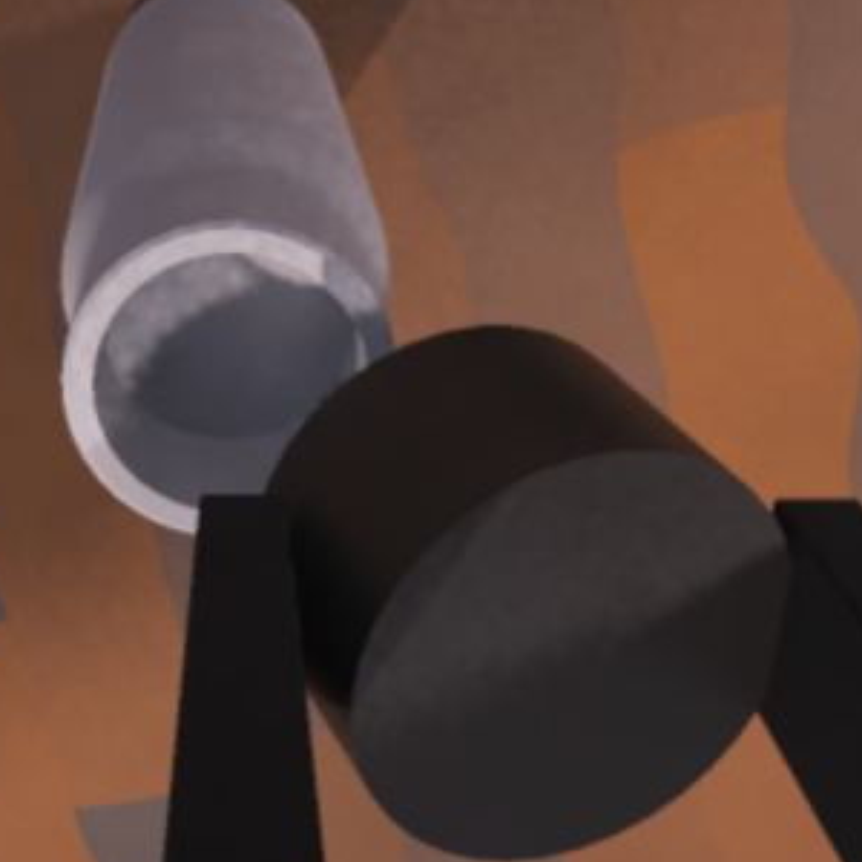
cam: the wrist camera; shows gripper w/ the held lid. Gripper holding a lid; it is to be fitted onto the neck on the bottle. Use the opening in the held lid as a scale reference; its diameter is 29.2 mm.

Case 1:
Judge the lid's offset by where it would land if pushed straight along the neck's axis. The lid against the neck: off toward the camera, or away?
away
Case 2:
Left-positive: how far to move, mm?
15.5 mm
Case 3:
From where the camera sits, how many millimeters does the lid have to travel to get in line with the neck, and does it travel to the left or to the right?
15.5 mm, to the left
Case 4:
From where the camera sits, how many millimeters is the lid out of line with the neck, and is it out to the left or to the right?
15.5 mm, to the right
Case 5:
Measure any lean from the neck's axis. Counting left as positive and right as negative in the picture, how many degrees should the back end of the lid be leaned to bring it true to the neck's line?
16°
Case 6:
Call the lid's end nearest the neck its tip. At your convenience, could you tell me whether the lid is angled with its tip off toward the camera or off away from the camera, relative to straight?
Toward
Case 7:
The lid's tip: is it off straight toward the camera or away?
Toward, by 9°.
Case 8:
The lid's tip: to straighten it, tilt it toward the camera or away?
Away, by 9°.
